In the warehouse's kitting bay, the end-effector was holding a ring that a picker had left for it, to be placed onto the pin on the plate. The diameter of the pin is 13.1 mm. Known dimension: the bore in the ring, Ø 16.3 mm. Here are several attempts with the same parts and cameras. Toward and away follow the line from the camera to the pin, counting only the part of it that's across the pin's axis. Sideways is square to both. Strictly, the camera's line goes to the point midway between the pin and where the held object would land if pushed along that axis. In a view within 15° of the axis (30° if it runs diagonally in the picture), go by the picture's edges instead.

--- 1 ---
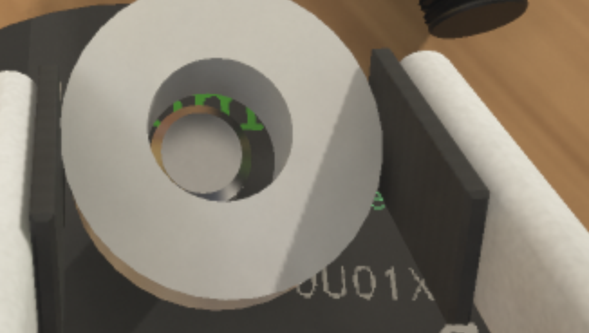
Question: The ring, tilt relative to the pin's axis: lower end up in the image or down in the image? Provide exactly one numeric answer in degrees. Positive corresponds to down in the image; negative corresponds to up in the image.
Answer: 0
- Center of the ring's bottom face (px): (209, 156)
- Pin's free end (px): (201, 152)

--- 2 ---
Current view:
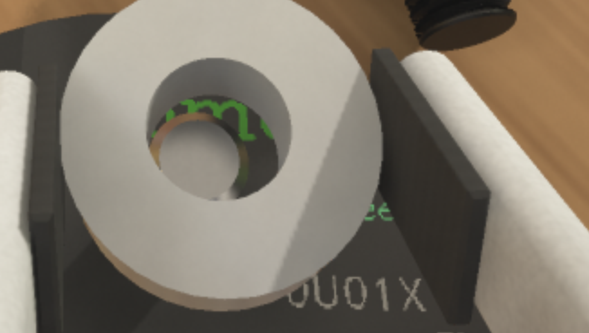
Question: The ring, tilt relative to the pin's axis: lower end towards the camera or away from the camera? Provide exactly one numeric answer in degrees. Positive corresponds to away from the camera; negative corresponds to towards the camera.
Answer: 2
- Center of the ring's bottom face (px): (212, 157)
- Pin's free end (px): (199, 159)

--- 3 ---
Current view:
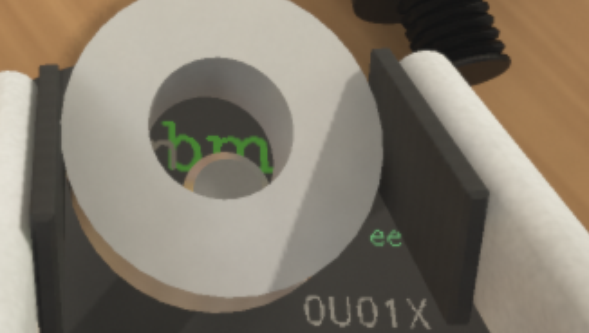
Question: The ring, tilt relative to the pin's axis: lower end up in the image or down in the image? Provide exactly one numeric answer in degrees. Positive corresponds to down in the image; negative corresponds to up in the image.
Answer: 0
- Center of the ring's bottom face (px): (208, 158)
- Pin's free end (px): (228, 194)

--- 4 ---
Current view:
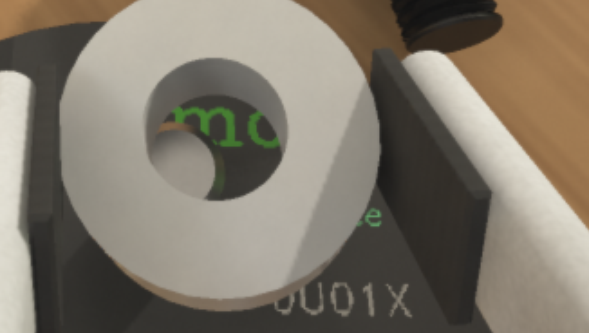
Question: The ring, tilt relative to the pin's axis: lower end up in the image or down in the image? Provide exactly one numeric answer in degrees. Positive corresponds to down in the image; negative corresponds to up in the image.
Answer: 0
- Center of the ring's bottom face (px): (216, 157)
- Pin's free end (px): (175, 168)

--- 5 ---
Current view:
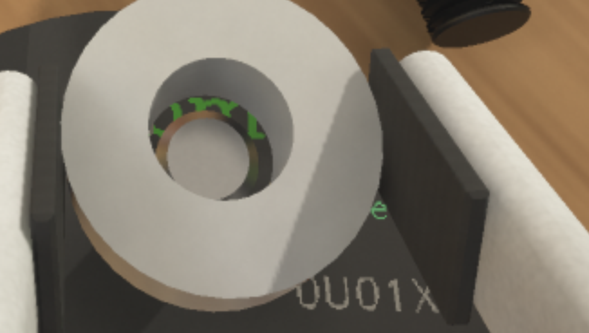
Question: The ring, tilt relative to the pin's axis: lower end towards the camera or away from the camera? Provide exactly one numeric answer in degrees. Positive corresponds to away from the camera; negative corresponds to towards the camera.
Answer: 0
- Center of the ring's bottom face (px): (208, 157)
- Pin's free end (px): (208, 158)

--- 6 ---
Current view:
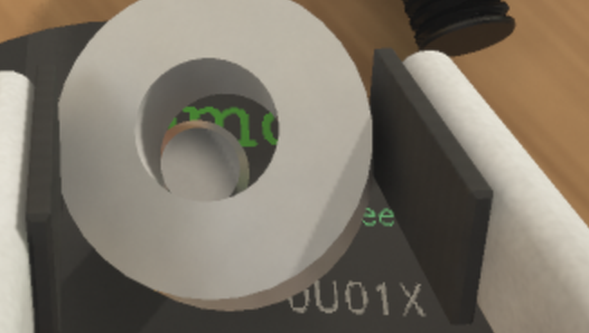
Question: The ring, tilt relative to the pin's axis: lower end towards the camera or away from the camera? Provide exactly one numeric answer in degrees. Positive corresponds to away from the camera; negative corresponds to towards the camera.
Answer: 7
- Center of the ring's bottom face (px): (223, 156)
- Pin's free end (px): (200, 166)

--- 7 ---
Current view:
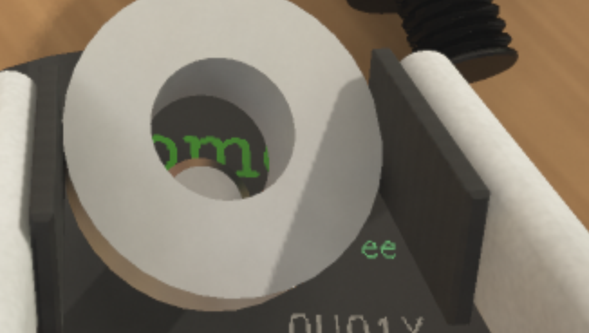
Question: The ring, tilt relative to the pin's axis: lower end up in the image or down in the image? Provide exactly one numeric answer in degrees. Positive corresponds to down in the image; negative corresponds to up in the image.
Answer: 0
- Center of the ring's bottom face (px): (204, 157)
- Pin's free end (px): (203, 206)

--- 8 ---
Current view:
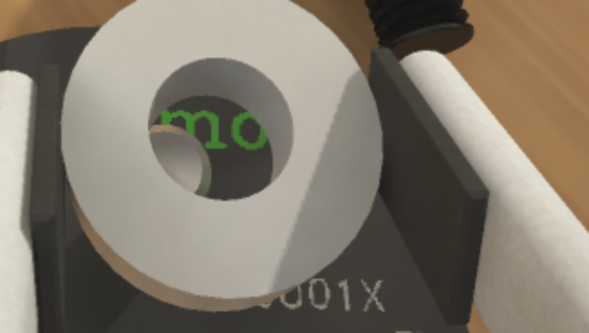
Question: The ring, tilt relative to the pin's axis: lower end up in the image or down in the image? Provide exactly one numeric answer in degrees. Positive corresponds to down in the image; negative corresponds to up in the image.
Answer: 0
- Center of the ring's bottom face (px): (208, 157)
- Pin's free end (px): (164, 168)
